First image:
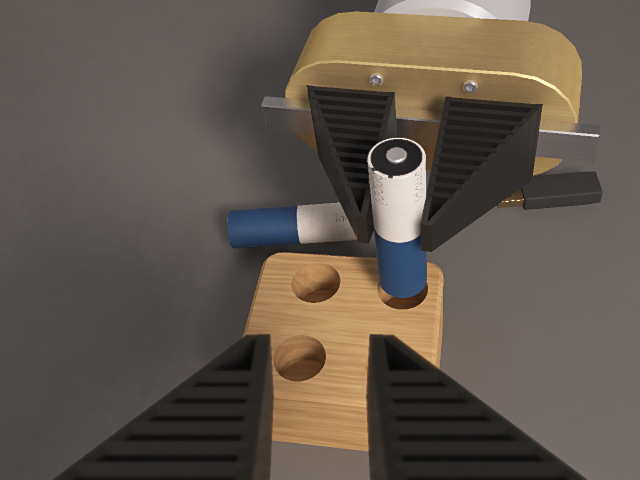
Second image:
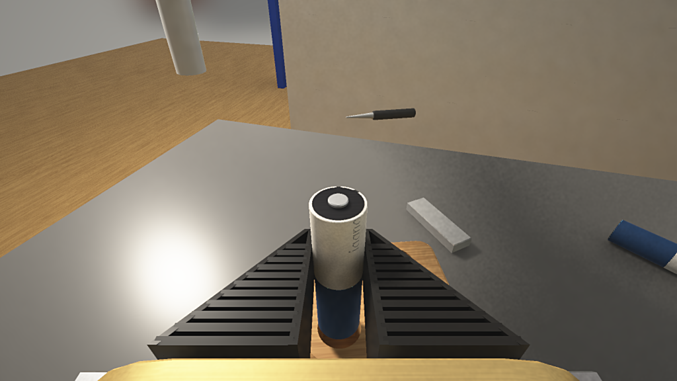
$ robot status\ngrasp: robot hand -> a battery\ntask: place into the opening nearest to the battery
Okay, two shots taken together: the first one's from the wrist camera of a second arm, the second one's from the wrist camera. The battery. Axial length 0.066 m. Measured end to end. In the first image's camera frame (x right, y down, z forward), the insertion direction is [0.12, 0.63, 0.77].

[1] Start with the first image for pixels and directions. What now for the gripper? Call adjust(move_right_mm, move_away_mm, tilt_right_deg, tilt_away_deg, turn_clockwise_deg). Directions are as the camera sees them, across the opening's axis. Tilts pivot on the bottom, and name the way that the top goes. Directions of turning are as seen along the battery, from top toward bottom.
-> adjust(-0.3, -0.1, 0, 0, 0)
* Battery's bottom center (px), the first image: (402, 278)
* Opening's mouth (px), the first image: (402, 288)
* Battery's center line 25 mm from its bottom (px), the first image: (400, 237)
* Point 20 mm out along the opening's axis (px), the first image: (400, 256)
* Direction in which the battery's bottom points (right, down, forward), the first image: [0.12, 0.63, 0.77]
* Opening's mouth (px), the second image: (339, 326)
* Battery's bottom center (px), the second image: (338, 319)
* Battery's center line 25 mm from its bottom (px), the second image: (338, 283)
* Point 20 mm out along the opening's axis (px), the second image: (339, 300)
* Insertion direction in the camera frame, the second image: [0.00, 0.81, 0.59]
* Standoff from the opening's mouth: 6 mm
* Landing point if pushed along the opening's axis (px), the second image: (338, 327)
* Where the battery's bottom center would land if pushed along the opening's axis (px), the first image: (403, 288)
